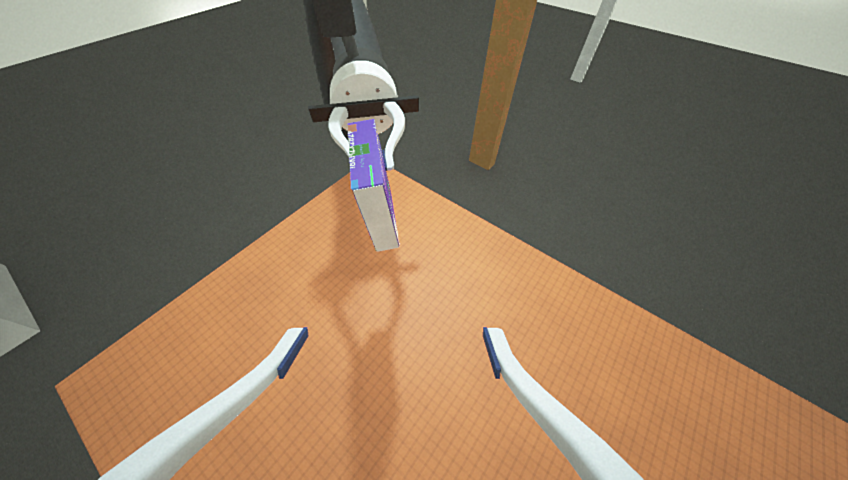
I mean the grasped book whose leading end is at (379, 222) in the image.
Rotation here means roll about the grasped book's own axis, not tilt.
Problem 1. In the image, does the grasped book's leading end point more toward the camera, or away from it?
Toward

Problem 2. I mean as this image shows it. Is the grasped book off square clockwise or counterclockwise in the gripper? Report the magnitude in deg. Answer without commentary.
4.1° counterclockwise

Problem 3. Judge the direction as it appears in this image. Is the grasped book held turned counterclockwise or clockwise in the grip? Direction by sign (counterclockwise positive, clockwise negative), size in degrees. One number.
4.1

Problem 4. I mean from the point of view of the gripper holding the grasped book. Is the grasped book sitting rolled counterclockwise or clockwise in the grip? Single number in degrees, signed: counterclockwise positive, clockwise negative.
-4.1

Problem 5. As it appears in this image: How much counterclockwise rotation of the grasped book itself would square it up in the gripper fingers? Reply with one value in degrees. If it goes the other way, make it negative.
-4.1
